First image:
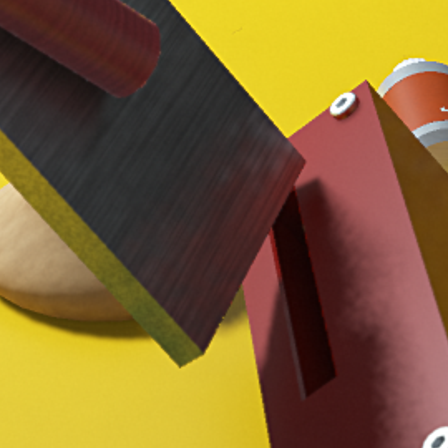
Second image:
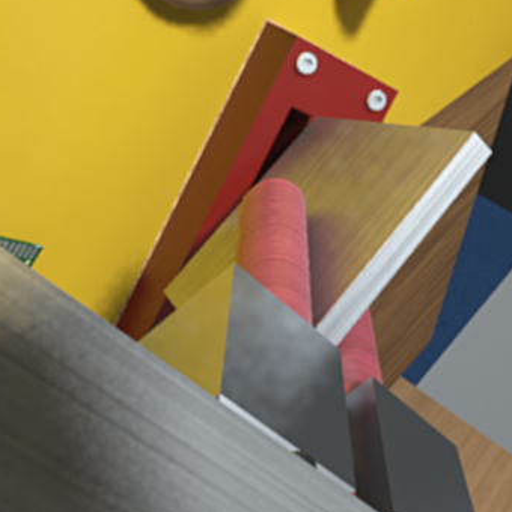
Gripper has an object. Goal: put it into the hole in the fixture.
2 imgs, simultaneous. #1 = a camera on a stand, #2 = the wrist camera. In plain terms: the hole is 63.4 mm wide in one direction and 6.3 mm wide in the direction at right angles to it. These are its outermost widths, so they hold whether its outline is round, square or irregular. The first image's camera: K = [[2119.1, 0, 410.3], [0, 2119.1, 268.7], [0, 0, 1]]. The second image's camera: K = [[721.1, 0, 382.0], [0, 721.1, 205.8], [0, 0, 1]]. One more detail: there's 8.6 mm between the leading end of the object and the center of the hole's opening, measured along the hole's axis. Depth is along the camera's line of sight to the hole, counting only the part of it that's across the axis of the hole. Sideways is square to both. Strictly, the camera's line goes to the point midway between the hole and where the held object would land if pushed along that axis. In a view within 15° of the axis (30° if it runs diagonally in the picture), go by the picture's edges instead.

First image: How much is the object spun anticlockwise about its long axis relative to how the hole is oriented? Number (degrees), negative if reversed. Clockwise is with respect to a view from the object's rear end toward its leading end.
-19
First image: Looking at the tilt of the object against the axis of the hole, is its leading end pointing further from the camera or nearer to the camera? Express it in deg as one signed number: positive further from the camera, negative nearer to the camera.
-12
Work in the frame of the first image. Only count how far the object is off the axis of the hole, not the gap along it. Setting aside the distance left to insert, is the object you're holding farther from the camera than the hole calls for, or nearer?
Farther
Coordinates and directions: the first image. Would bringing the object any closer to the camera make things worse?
No
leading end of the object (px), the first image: (247, 258)
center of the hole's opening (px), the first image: (297, 284)
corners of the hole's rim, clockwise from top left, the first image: (266, 206), (292, 187), (334, 375), (304, 397)
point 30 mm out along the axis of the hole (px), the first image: (188, 171)
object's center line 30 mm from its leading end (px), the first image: (134, 130)
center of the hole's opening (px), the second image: (251, 210)
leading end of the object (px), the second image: (249, 207)
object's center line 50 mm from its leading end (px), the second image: (317, 242)
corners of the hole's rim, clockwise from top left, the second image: (292, 107), (311, 117), (212, 308), (192, 301)
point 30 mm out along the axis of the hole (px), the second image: (277, 251)
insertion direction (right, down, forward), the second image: [-0.37, -0.34, 0.86]
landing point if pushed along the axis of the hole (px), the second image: (242, 197)
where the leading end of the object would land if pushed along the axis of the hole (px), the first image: (278, 289)
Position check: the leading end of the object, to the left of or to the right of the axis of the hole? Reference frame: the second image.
left
